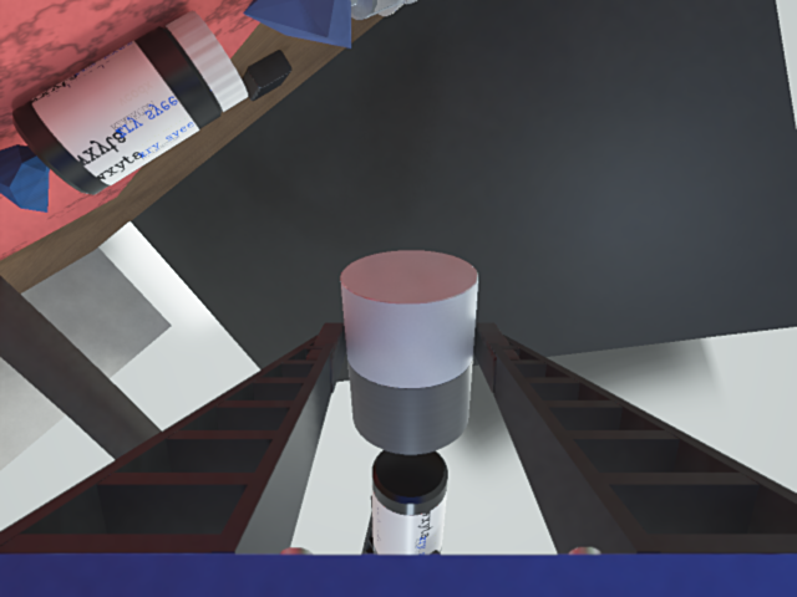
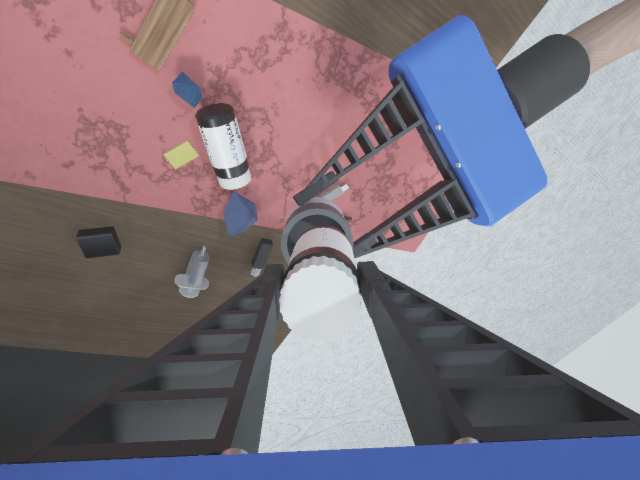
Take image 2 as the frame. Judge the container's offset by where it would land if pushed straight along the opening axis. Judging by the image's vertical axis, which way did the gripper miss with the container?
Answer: Up

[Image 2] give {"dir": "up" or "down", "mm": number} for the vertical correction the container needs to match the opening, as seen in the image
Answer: {"dir": "down", "mm": 2.6}

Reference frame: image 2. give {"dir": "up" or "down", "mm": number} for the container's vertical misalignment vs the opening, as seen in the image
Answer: {"dir": "up", "mm": 2.6}

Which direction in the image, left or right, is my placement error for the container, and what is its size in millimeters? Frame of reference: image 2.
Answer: Right, 3.2 mm

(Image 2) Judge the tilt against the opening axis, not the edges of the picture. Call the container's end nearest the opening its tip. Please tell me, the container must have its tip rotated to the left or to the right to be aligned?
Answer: To the left.

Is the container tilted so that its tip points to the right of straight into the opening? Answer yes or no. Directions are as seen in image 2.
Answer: yes
